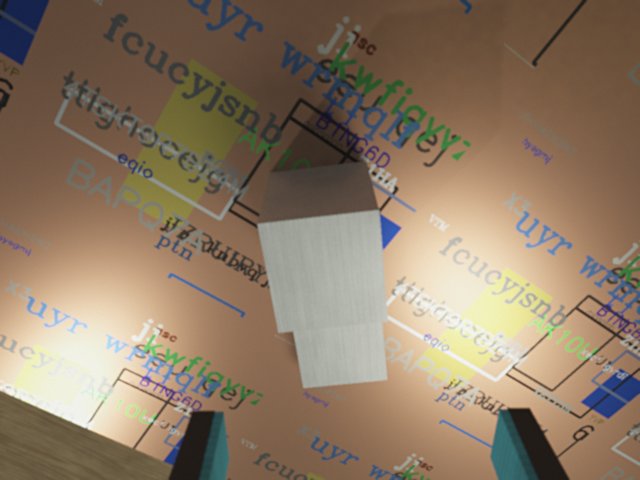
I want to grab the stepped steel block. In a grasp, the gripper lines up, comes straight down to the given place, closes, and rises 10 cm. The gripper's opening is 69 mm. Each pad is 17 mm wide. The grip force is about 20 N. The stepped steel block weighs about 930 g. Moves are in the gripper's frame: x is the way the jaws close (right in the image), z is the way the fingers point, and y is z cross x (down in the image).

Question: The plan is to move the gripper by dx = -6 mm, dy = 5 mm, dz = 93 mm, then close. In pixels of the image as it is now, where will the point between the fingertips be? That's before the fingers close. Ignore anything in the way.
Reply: (328, 271)

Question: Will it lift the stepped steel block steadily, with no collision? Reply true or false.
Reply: true

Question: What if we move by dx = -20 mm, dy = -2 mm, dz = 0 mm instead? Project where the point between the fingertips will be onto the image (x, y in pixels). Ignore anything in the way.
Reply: (282, 428)

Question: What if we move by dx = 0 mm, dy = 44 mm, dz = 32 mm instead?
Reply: (350, 454)

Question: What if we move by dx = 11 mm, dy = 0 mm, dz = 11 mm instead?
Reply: (398, 403)

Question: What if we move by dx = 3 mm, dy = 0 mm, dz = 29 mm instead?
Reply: (363, 361)

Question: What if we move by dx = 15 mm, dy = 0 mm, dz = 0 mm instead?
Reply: (418, 433)

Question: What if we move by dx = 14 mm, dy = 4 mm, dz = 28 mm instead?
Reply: (398, 372)

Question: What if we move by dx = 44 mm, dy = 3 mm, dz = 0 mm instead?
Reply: (526, 442)
